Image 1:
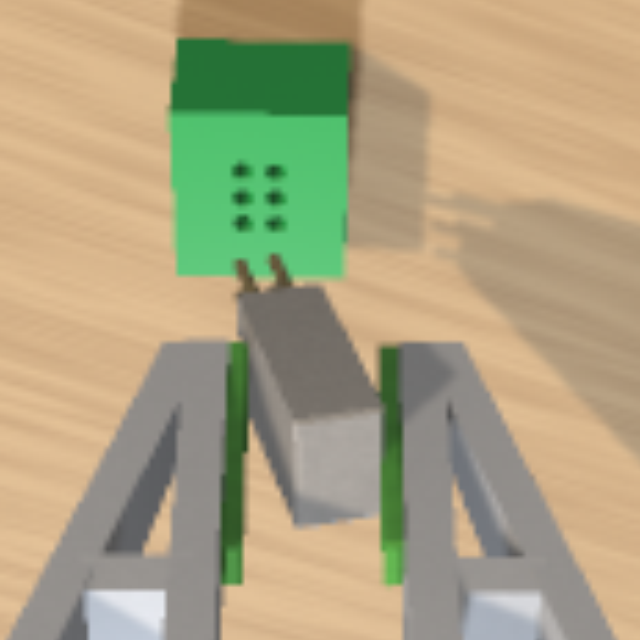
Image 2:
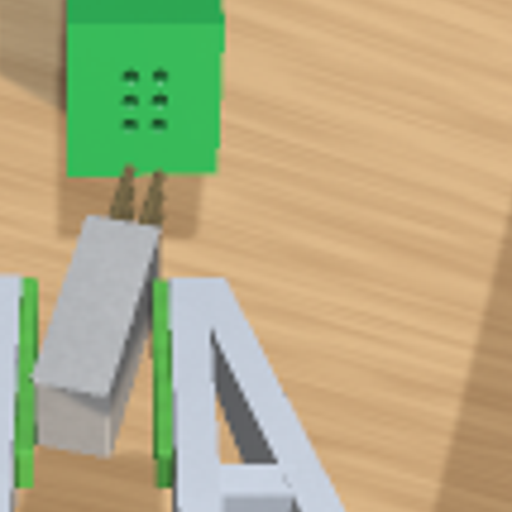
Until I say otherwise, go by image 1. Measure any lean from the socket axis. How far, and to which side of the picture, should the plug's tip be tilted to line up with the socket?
15° to the right
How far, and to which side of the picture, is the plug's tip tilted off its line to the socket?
15° to the left
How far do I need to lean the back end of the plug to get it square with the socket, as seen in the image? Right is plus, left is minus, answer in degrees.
-15°
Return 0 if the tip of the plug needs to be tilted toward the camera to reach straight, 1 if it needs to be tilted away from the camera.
0
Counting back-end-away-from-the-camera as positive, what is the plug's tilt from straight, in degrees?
-12 degrees
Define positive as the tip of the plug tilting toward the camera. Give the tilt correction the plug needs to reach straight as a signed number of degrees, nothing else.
12
